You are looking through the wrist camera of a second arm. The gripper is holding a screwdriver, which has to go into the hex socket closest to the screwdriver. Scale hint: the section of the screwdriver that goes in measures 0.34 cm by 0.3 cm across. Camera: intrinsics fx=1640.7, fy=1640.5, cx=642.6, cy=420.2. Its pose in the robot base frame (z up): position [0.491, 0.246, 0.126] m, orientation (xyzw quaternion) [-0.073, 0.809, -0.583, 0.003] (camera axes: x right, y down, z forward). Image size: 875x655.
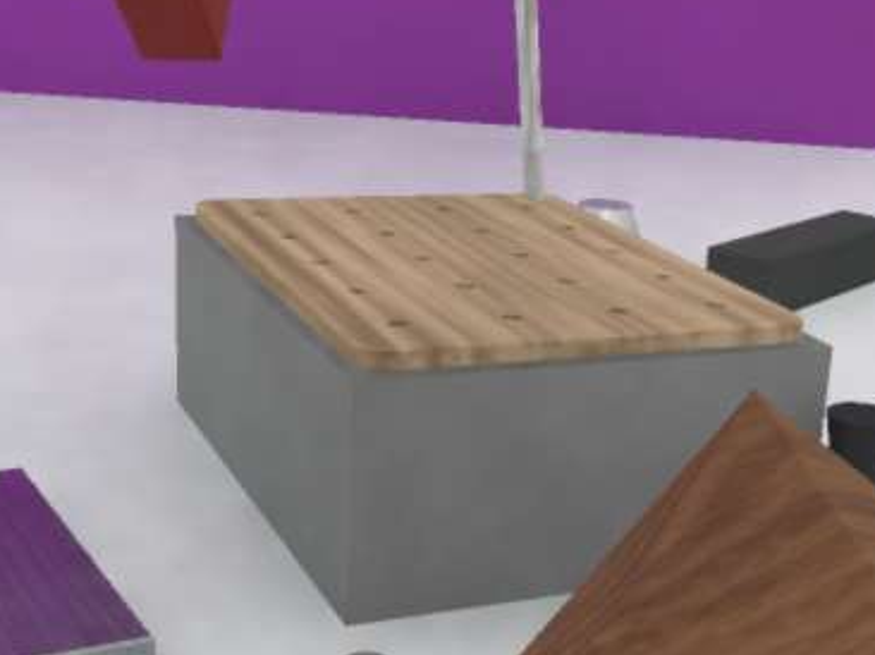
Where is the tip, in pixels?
(534, 198)
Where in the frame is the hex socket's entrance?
(511, 317)
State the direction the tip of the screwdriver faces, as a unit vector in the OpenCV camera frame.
[0.00, 0.80, 0.60]
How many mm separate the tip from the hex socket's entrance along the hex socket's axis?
22 mm
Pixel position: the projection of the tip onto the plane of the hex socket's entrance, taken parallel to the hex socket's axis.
(527, 318)
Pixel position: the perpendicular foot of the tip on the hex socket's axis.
(518, 196)
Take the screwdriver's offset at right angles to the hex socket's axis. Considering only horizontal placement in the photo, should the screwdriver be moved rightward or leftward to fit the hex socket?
It should be moved leftward.
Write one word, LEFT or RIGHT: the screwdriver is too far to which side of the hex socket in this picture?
RIGHT
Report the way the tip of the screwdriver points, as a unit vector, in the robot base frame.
[-0.04, -0.31, -0.95]
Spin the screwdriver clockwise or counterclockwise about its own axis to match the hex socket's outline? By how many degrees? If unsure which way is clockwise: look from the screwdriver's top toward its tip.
Can't tell exactly from this view: probably between 26 deg clockwise and 31 deg counterclockwise. I'd look again from closer, or from another side.
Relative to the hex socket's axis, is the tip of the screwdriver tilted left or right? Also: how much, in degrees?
5 deg right
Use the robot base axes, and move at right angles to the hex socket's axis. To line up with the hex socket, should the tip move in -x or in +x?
+x
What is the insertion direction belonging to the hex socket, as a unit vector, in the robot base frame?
[0.00, 0.00, -1.00]
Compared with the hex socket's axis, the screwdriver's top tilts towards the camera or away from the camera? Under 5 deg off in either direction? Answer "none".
towards
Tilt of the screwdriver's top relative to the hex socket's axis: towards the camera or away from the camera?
towards
